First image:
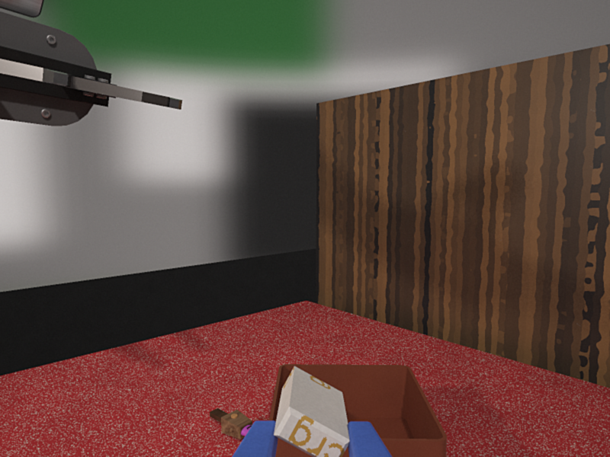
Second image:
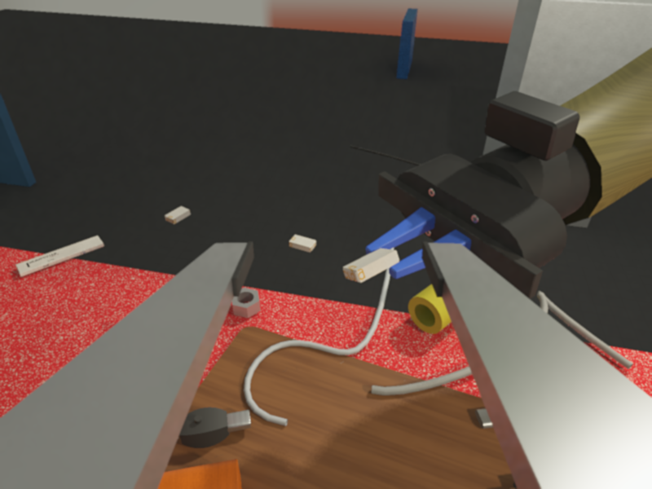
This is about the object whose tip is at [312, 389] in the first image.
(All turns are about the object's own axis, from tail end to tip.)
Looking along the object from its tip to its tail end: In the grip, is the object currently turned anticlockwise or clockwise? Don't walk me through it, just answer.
Anticlockwise

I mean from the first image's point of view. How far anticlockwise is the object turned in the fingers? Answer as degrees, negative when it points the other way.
-29

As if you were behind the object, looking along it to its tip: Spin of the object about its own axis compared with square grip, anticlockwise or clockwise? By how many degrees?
Clockwise, 29°
